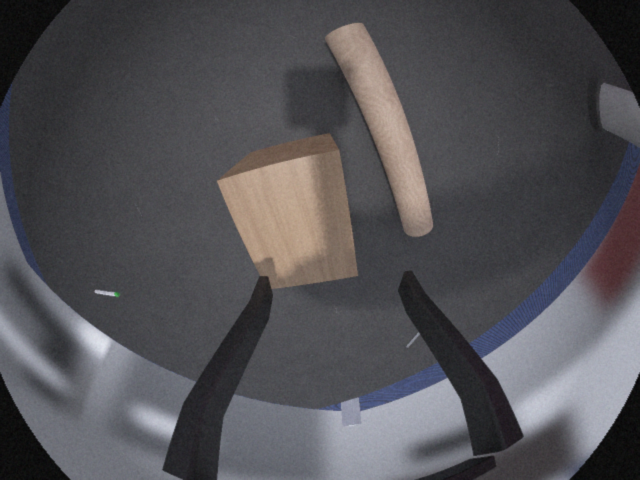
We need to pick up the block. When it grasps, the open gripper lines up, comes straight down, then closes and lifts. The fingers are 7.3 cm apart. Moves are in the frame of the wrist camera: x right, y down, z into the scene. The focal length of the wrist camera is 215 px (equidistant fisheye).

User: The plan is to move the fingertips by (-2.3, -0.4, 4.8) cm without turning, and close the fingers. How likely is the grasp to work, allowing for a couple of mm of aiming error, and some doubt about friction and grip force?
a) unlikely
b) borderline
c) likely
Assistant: a
